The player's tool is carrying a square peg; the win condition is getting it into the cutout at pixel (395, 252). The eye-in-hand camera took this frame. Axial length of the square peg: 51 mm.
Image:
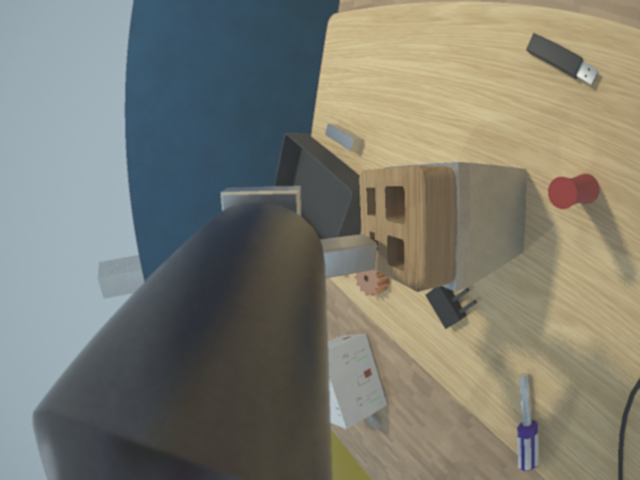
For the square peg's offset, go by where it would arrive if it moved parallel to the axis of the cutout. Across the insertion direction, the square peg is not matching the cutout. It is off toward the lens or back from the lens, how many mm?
Back from the lens, 10.1 mm.
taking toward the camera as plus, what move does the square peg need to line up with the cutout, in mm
+10.1 mm
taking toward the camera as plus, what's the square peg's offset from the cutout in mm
-10.1 mm
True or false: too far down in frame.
False
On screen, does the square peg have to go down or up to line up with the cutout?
Down
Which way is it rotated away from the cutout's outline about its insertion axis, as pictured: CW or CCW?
CW
